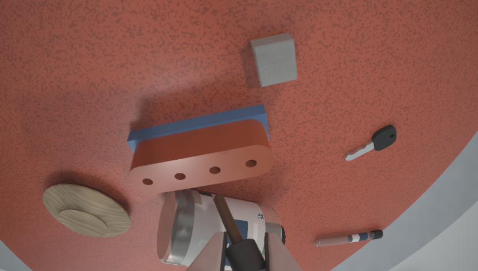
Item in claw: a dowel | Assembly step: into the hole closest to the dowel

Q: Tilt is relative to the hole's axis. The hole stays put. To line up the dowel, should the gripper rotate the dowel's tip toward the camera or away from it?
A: Rotate the tip 5° away from the camera.

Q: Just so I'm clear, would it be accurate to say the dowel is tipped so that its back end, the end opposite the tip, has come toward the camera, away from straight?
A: No

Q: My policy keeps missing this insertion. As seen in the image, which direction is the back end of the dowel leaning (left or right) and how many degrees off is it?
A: Right, 16 degrees

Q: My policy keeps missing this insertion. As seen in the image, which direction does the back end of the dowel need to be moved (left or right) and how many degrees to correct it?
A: Left, 16 degrees
